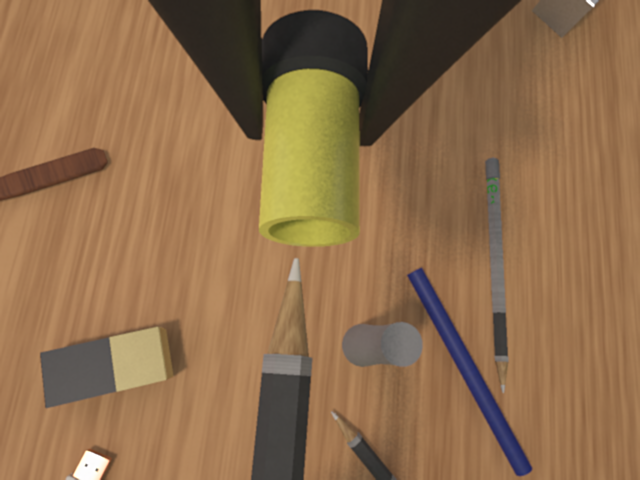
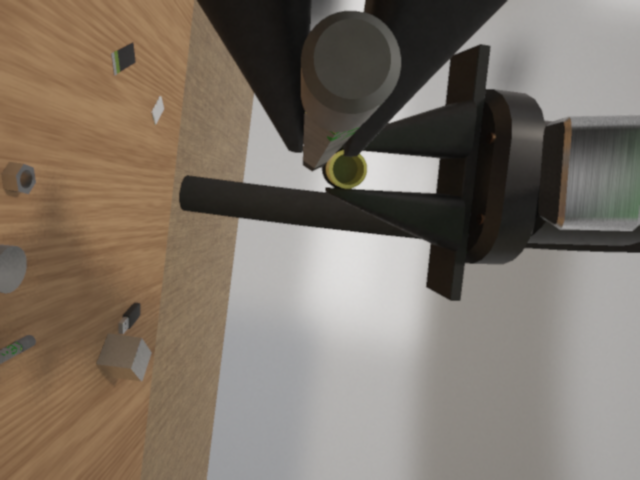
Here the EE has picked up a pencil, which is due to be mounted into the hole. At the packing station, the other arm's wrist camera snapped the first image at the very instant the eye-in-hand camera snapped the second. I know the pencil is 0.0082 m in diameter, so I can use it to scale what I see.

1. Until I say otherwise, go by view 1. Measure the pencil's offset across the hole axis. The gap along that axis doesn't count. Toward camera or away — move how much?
14.1 mm toward the camera.
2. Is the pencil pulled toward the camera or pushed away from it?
pushed
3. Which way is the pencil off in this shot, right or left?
It's off to the left.
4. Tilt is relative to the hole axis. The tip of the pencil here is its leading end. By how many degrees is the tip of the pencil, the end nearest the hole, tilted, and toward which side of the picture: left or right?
3° to the right
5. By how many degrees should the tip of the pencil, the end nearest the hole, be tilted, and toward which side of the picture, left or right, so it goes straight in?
3° to the left
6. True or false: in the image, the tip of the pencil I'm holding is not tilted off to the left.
True
